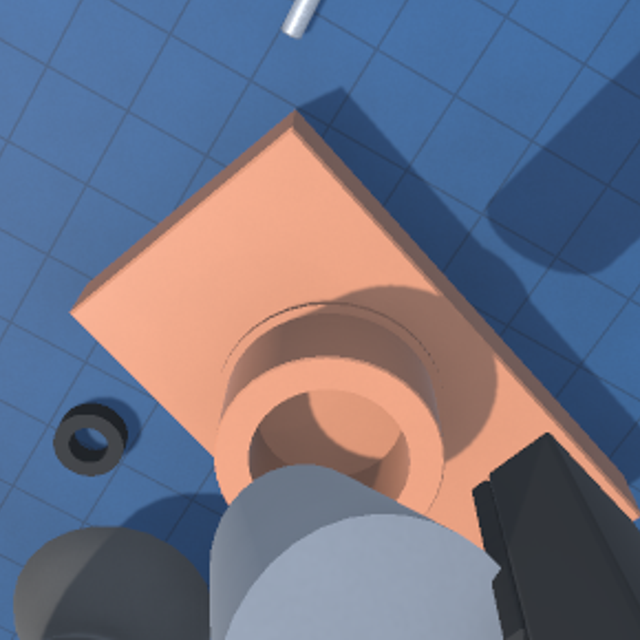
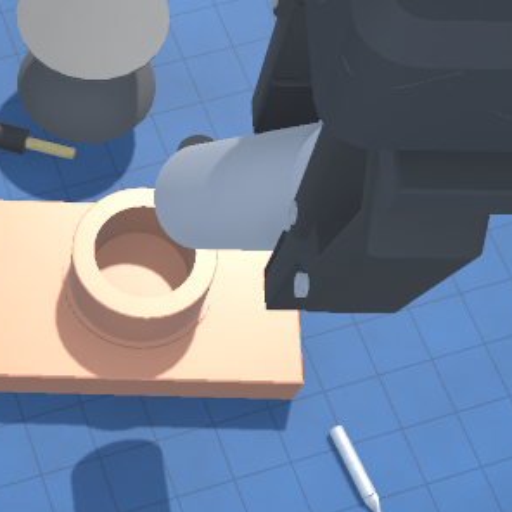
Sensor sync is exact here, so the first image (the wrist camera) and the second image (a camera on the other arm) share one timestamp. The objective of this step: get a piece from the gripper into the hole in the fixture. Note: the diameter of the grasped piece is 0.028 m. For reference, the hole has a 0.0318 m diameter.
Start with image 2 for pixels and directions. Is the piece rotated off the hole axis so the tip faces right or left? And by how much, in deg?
25° left

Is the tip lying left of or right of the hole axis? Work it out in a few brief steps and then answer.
Tip at (200, 197), hole at (144, 251)
Gap along the axis ≈ 40.6 mm
Pushed straight in, it lands at (179, 265)
Its miss has a component of 37.1 px right
Scale that way ≈ 3.24 px/mm
Offset = 37.1 / 3.24 = 11.5 mm
Answer: right

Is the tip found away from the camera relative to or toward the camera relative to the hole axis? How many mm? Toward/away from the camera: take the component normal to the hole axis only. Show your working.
Image 2: tip at (200, 197), hole at (144, 251)
Image 1: tip at (303, 563), hole at (328, 461)
Let g be the gap along the axis, d the offset away from image 2's camera, and s the offset to the right in image 2
s ≈ 11.5 mm
In image 2 it looks 17.4 mm out along the axis: 0.48 g + 0.88 d - 0.03 s = 17.4
In image 1 it looks -3.6 mm across the axis (right is positive): -0.89 d - 0.45 s = -3.6
Solving: g = 40.2 mm, d = -1.8 mm
Answer: 1.8 mm toward

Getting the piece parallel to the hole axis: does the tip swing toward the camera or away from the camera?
toward
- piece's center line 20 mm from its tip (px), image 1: (318, 589)
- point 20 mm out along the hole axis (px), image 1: (327, 532)
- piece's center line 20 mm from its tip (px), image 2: (237, 194)
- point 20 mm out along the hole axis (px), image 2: (152, 218)
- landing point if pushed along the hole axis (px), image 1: (311, 411)
